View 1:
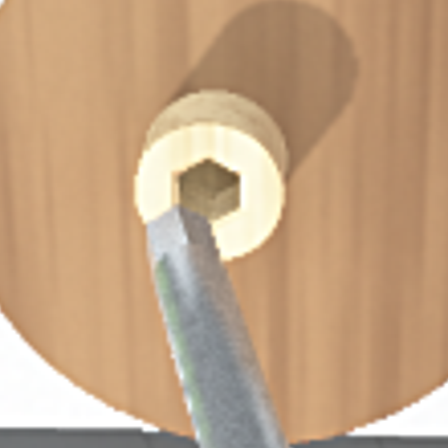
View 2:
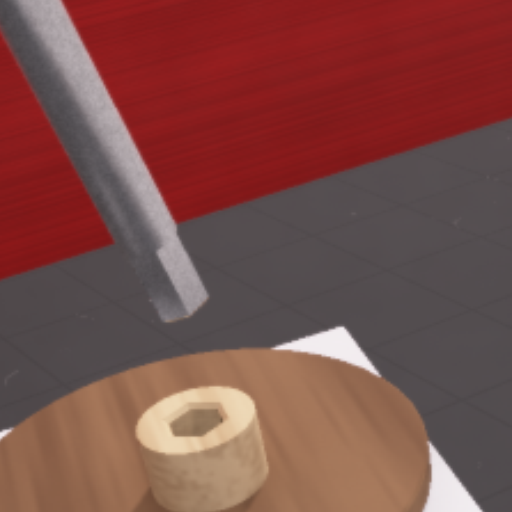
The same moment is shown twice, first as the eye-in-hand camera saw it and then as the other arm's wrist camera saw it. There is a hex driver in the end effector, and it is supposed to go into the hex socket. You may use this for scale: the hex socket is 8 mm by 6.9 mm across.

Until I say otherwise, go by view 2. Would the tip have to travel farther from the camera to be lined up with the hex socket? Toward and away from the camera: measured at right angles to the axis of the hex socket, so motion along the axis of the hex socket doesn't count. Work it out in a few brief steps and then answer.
View 2: tip at x=184, y=306, hex socket at x=194, y=419
View 1: tip at x=177, y=235, hex socket at x=209, y=193
Let g be the gap along the axis, d the offset away from view 2's camera, and s the offset to the right in view 2
s ≈ 2.1 mm
In view 2 it looks 13.9 mm out along the axis: 0.86 g + 0.51 d = 13.9
In view 1 it looks 4.8 mm out along the axis: 0.41 g + 0.91 d + 0.08 s = 4.8
Solving: g = 17.9 mm, d = -3.0 mm
Answer: yes

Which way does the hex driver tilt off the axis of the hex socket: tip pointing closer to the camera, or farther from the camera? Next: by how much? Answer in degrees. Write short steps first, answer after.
If it were straight, the hex driver would be seen about 64° from end-on
It's seen about 63° from end-on
Its back end leans 64 - 63 = 1° closer to the camera, so its tip points farther from the camera
Answer: 1° farther

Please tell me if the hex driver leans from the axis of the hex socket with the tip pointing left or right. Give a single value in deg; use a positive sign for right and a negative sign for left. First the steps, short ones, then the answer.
Tip at x=184, y=306
30 mm back along its center line: x=71, y=94
If it were straight, that would be at x=126, y=71
The difference has a component of 59.1 px left
At about 8.94 px/mm, that's 59.1 / 8.94 = 6.6 mm
Its back end leans asin(6.6 / 30) = 13° that way, so its tip points right
Answer: 13

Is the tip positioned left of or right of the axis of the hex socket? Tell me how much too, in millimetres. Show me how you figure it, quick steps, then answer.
Tip at x=184, y=306, hex socket at x=194, y=419
Gap along the axis ≈ 18.0 mm
Pushed straight in, it lands at x=213, y=426
Its miss has a component of 15.9 px right
Scale that way ≈ 7.55 px/mm
Offset = 15.9 / 7.55 = 2.1 mm
Answer: 2.1 mm right
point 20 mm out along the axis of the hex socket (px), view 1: x=193, y=272
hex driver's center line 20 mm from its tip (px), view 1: x=205, y=323
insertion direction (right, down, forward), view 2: [0.24, 0.79, 0.57]
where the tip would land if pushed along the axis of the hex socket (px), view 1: x=192, y=166

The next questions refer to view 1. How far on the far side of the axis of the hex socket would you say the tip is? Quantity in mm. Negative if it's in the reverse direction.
-2.7

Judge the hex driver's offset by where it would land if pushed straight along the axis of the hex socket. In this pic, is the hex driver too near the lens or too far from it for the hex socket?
Too near
